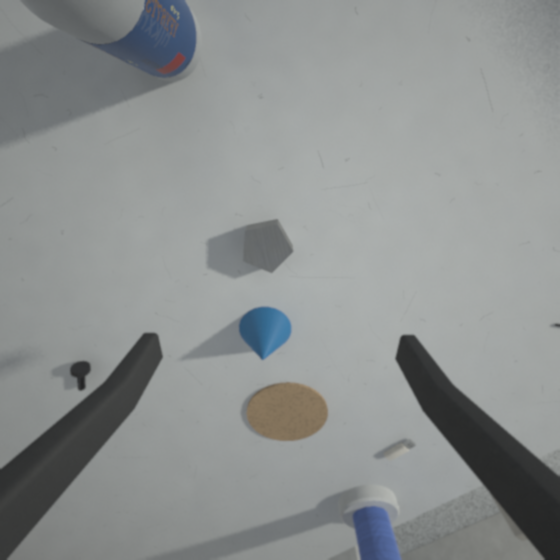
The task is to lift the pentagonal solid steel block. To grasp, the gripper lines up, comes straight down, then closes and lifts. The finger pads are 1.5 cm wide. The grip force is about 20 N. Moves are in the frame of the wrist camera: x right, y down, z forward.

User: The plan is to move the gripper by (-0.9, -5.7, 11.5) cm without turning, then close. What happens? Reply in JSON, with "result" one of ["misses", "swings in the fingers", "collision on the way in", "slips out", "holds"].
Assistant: {"result": "misses"}

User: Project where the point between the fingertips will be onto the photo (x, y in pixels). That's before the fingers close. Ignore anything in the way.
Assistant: (268, 249)
